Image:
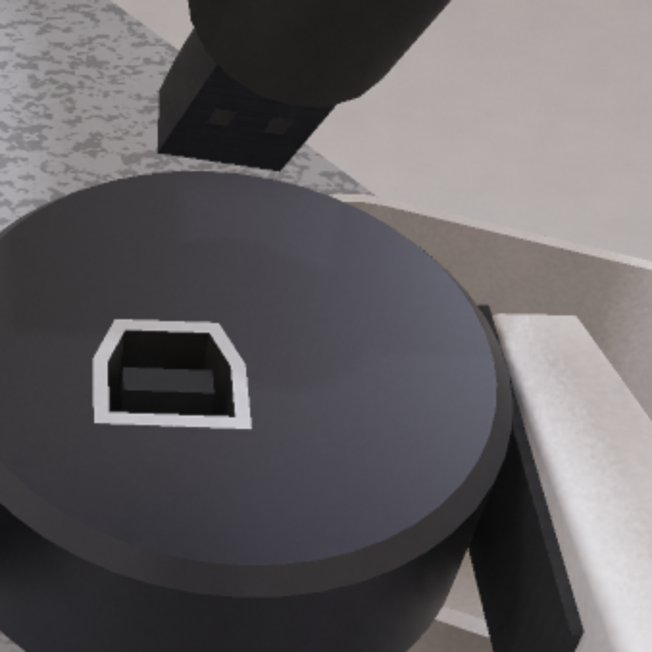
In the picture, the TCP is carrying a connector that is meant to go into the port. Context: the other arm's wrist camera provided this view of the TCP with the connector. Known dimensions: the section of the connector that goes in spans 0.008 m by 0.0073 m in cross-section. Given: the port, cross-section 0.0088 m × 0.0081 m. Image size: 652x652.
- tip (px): (218,111)
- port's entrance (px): (169,372)
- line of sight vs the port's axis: 43 degrees
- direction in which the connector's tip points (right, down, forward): [-0.18, 0.28, 0.94]
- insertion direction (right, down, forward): [-0.01, 0.64, 0.77]
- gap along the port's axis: 20.6 mm
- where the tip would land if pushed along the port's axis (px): (180,340)
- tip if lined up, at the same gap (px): (206,144)

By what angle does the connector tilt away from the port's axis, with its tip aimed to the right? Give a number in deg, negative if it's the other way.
-15

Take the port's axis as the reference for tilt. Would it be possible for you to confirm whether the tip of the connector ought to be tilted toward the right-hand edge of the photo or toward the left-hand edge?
It ought to be tilted toward the right-hand edge.

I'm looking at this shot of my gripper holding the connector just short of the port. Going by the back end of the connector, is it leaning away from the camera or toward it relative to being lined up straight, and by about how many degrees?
Toward the camera, 21°

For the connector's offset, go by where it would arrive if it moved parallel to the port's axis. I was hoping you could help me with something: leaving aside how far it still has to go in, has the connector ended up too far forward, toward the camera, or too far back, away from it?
back
